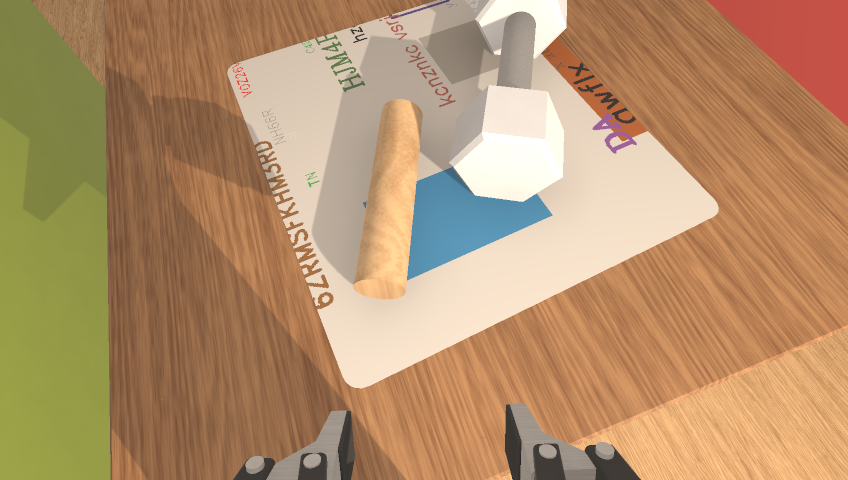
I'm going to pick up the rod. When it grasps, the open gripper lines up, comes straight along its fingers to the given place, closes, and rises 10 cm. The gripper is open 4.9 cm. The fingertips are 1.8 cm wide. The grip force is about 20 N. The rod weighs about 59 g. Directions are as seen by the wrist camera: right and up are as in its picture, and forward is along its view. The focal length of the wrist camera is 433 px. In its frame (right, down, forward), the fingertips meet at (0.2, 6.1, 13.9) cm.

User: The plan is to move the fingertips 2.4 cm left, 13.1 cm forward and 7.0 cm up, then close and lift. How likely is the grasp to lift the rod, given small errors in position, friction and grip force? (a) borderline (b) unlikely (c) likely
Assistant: c

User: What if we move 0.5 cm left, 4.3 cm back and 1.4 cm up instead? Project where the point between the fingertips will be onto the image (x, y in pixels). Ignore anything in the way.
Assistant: (408, 451)

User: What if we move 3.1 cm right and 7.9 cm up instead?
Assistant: (525, 186)

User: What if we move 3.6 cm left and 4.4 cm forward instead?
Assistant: (343, 385)

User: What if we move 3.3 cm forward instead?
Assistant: (428, 394)

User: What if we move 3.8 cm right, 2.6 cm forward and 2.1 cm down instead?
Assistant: (526, 455)

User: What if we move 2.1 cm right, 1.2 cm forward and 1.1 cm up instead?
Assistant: (488, 385)

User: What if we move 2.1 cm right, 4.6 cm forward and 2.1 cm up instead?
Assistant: (477, 333)

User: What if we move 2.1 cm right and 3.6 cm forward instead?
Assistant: (480, 391)
